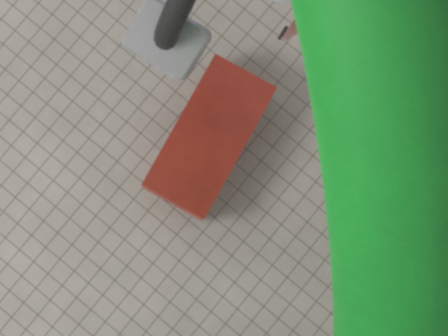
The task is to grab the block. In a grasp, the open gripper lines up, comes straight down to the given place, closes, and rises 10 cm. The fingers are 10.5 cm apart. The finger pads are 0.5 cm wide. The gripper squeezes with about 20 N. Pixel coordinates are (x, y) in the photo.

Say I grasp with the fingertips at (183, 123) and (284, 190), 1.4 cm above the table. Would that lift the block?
No
